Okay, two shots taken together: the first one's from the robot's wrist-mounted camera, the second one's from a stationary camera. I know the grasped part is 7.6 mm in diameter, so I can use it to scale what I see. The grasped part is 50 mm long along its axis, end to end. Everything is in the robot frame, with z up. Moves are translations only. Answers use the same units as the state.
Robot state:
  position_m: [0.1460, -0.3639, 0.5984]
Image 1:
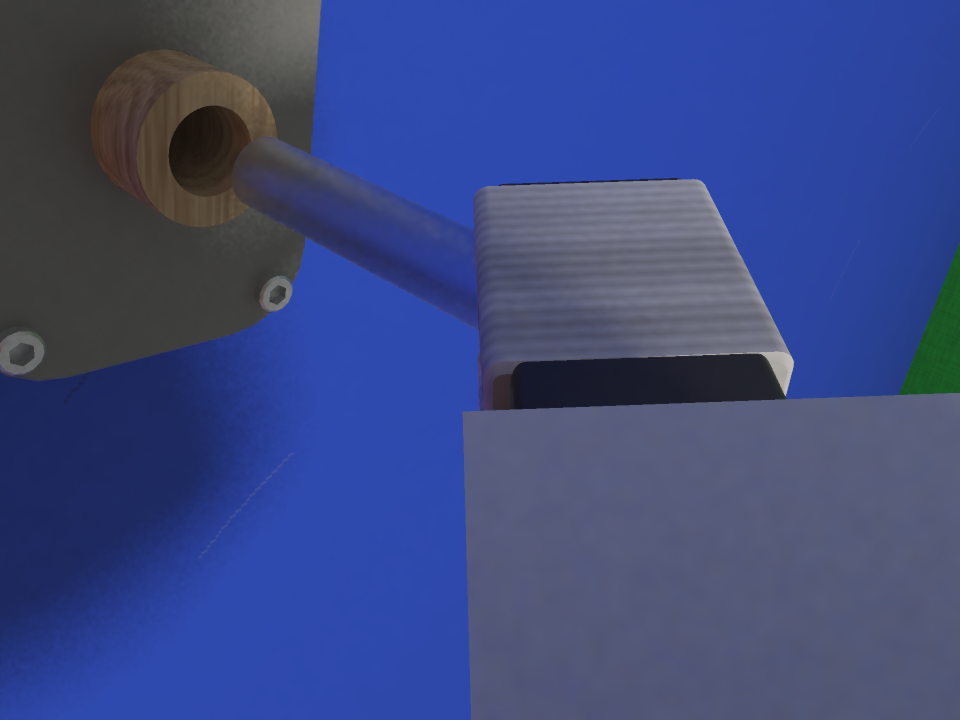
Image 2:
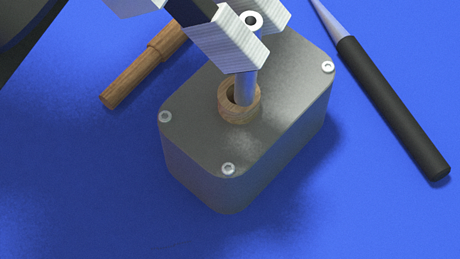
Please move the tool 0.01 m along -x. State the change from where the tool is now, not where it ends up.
[-0.0100, 0.0000, 0.0000]
